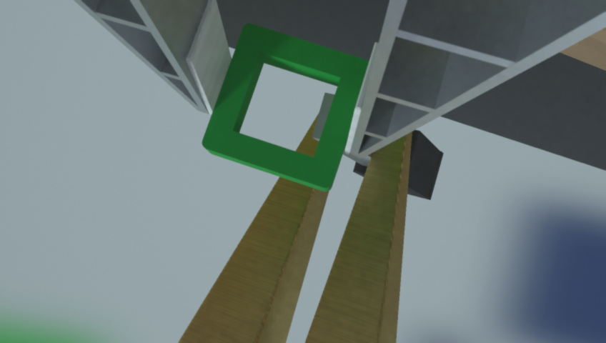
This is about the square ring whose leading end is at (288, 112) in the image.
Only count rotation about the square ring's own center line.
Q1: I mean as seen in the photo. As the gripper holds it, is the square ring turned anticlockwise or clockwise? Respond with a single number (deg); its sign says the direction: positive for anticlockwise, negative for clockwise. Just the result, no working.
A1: -2

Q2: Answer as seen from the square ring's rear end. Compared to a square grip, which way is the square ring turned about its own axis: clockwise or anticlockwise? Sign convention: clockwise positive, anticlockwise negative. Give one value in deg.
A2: 2

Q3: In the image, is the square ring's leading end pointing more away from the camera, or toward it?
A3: Away
